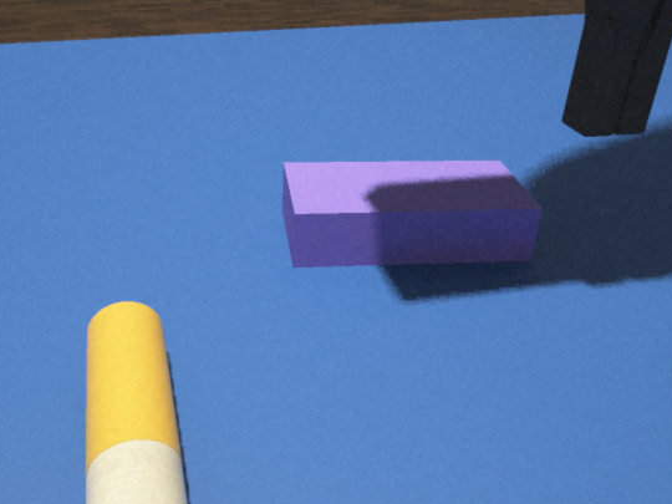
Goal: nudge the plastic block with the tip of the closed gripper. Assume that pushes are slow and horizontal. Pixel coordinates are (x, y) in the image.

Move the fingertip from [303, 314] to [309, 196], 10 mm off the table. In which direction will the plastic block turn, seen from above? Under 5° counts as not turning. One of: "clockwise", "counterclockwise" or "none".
clockwise
